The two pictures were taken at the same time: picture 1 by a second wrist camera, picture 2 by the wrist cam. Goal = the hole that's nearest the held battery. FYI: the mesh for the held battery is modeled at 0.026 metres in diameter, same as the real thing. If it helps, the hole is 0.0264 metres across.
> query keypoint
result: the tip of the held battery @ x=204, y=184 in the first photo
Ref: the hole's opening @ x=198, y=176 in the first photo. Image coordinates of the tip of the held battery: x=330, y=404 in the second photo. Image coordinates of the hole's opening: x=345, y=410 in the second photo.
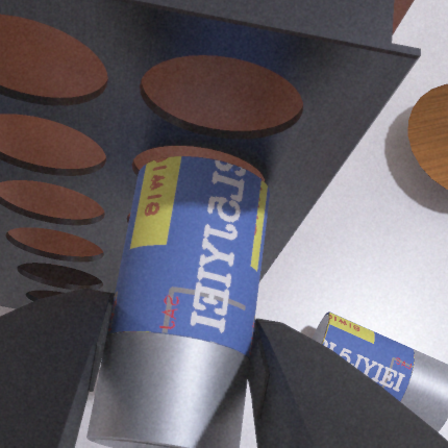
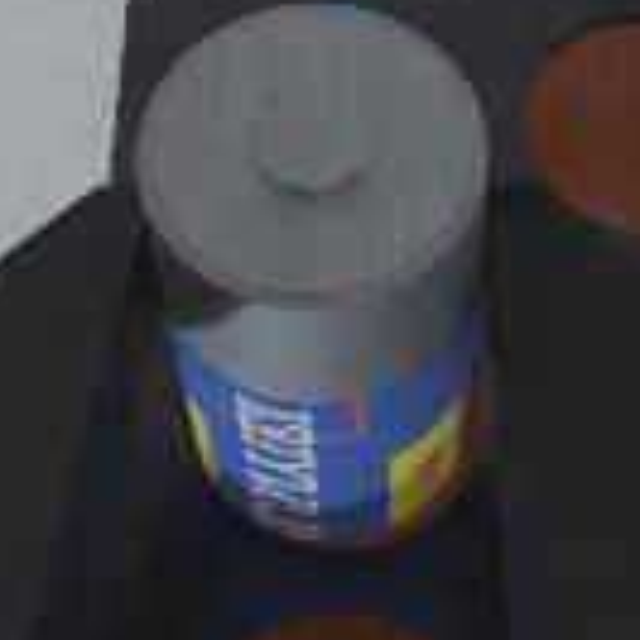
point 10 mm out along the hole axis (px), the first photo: x=190, y=223
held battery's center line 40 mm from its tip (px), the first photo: x=171, y=392
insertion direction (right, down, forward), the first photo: [0.14, -0.90, 0.41]
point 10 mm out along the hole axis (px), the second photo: x=343, y=368
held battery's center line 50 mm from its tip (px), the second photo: x=312, y=146
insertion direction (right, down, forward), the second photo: [0.00, 0.61, 0.79]
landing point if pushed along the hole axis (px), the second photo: x=330, y=410
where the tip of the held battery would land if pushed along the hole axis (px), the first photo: x=205, y=177
